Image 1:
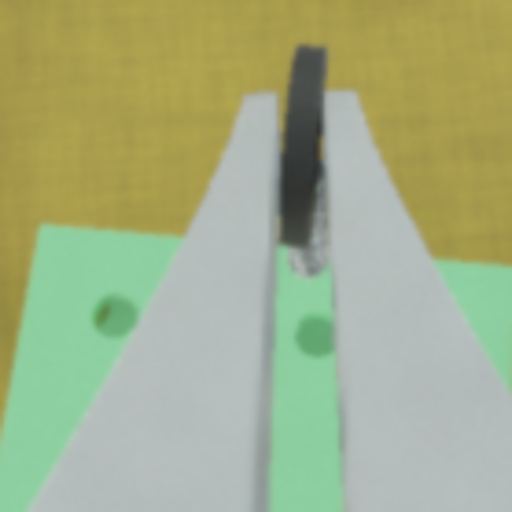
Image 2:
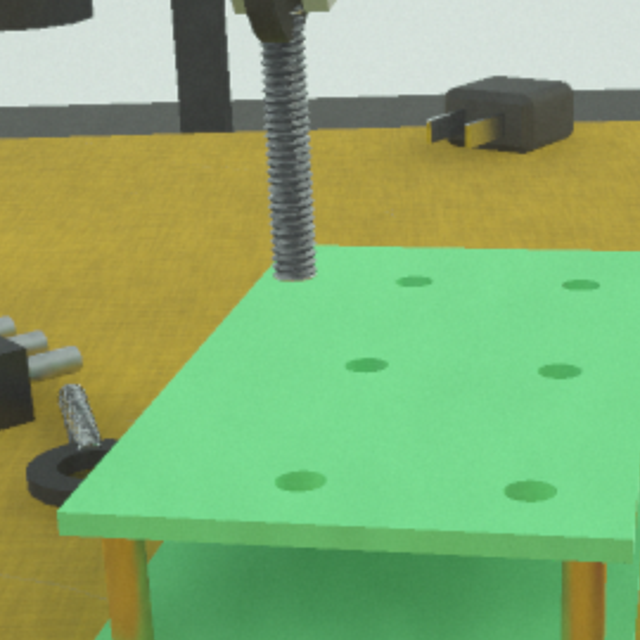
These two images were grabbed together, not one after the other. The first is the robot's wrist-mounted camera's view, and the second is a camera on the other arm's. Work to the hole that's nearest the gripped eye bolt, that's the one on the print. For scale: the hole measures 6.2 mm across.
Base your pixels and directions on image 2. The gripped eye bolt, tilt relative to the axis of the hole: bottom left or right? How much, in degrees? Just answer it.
0°
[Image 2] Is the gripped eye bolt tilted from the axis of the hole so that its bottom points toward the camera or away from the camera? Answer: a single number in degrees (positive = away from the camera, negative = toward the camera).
0
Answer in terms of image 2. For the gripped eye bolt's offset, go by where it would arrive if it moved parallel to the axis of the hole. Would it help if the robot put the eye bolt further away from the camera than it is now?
Yes
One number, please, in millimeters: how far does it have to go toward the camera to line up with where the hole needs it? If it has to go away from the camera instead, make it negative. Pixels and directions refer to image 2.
-1.8 mm
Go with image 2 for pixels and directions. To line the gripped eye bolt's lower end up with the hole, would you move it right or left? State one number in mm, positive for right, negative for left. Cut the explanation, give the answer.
-0.6
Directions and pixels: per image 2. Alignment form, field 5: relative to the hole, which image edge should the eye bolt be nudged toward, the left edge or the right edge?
Left edge
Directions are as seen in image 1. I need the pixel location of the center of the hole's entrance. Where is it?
(317, 334)
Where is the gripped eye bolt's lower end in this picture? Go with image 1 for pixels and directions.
(308, 260)
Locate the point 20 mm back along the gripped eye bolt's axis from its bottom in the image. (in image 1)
(305, 200)
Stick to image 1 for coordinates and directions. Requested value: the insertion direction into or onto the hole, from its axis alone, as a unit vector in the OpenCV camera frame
[0.02, 0.48, 0.88]
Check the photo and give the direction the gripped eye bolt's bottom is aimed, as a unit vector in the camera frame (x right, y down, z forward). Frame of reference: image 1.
[0.02, 0.48, 0.87]
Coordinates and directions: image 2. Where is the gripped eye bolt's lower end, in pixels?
(295, 276)
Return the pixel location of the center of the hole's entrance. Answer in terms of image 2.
(300, 481)
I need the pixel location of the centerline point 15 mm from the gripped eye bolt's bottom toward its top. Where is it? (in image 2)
(287, 140)
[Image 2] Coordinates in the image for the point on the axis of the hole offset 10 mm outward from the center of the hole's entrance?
(296, 400)
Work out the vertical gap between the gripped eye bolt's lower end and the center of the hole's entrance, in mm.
25.2
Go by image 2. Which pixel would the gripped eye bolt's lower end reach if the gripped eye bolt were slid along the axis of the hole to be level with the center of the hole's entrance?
(306, 487)
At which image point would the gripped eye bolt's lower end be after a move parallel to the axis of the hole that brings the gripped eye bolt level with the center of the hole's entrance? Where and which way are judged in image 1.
(310, 321)
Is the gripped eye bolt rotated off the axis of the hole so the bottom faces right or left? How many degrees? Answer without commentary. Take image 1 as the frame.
0°
